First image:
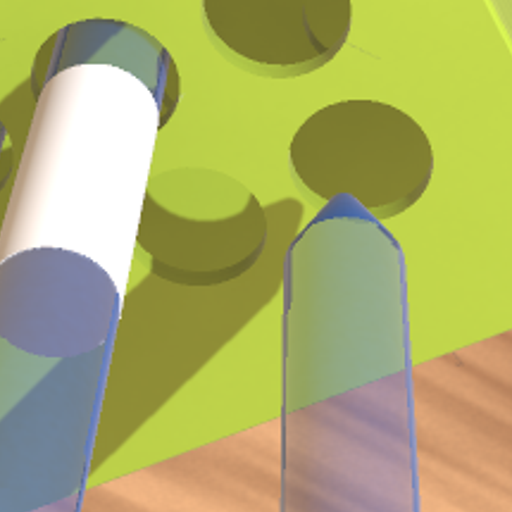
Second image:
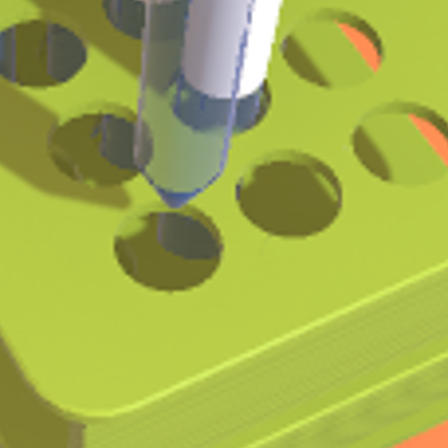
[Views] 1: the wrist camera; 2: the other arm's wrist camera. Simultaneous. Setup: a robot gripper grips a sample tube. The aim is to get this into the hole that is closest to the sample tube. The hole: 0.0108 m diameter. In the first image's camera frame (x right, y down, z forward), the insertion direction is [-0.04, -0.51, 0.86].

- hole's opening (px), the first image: (360, 161)
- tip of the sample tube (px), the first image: (343, 205)
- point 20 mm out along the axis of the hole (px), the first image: (352, 319)
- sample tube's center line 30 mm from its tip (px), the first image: (349, 480)
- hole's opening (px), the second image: (168, 245)
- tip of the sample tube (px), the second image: (174, 198)
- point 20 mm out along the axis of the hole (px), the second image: (188, 116)
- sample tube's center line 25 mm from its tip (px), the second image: (196, 30)
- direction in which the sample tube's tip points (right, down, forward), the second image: [-0.01, 0.42, 0.91]
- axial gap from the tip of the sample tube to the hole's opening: 6.2 mm
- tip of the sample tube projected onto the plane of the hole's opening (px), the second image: (169, 235)
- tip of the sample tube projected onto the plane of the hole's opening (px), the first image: (346, 160)
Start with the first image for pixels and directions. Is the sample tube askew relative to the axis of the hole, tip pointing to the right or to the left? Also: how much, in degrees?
left, 3 degrees
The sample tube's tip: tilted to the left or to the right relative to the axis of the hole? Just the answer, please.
left
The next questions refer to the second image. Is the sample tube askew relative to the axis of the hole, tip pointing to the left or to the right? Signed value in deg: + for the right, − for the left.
1
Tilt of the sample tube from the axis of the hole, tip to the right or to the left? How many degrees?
right, 1 degree
